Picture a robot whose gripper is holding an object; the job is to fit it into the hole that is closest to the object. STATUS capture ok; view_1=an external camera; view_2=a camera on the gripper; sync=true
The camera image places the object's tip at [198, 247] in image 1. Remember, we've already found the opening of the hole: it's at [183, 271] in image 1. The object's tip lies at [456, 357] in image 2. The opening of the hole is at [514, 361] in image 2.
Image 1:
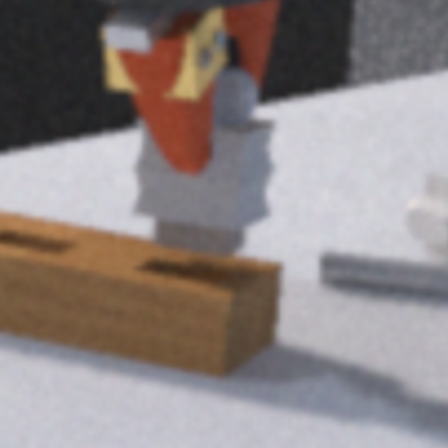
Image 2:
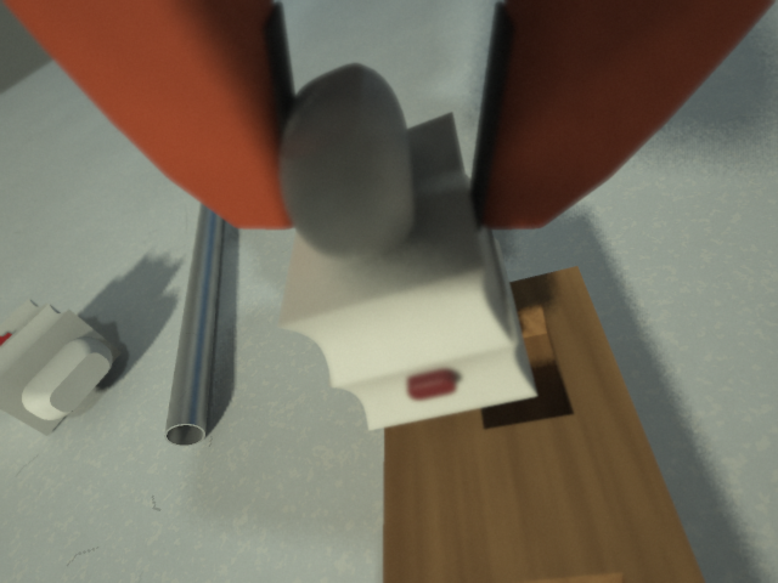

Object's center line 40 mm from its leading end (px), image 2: [338, 134]
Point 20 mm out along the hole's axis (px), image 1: [190, 189]
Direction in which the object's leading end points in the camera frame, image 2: [0.38, 0.63, 0.67]

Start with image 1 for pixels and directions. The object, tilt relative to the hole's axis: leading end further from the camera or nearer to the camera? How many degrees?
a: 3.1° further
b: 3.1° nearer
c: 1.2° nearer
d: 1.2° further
b

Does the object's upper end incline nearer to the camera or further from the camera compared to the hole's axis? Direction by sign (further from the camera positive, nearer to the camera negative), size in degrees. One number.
3.1

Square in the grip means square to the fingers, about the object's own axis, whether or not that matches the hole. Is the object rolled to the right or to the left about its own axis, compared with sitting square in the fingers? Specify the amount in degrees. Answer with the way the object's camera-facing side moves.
Right, 0.5°
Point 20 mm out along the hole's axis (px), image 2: [489, 272]
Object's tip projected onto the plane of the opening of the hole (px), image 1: [197, 263]
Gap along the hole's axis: 3.9 mm
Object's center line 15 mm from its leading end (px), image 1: [203, 185]

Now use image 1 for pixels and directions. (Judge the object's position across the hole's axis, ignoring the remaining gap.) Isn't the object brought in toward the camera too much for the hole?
No
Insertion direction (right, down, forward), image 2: [0.33, 0.66, 0.67]
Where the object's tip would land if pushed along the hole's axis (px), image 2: [462, 371]
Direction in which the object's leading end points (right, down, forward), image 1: [-0.05, 0.98, 0.18]
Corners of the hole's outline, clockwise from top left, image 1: [132, 269], [153, 257], [234, 273], [214, 285]
